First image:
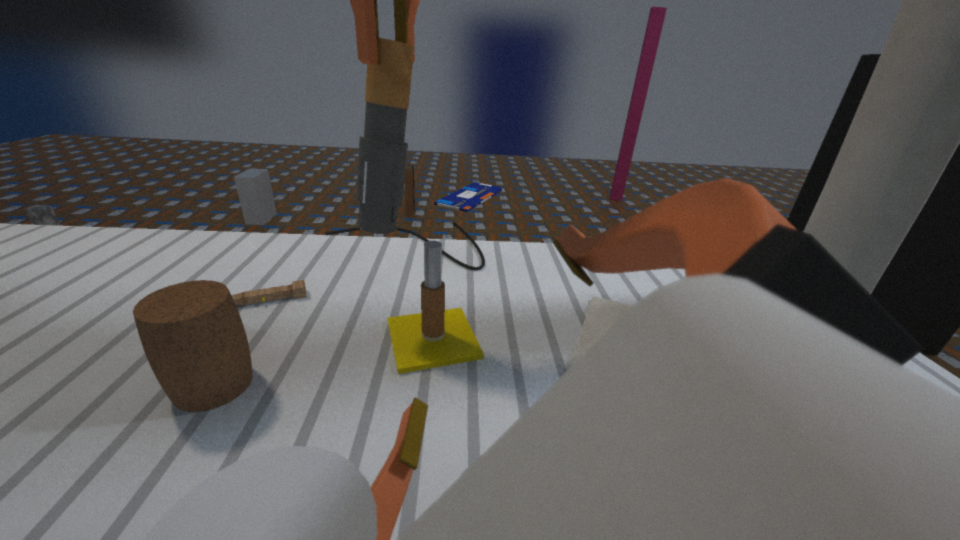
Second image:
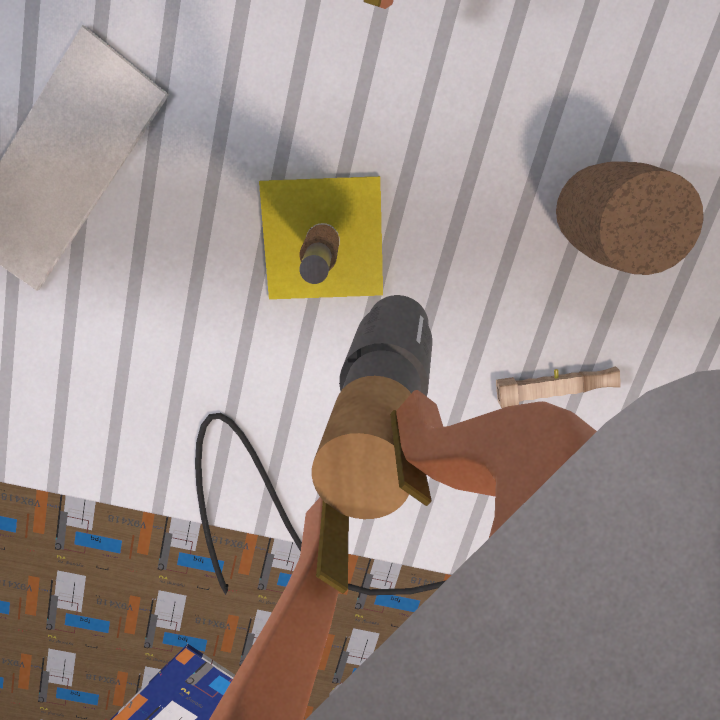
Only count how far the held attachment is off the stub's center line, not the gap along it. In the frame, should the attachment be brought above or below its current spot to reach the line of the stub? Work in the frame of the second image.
Above
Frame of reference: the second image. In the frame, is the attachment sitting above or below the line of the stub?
Below
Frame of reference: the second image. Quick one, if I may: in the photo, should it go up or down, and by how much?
Up, 18.0 mm
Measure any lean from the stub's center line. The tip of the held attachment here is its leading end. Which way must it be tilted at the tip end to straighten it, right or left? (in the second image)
left
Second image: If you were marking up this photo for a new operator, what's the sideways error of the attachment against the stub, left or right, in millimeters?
Right, 28.4 mm
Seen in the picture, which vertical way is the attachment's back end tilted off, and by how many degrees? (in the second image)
Down, 4.0°
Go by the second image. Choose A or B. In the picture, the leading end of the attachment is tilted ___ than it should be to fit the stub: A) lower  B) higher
B
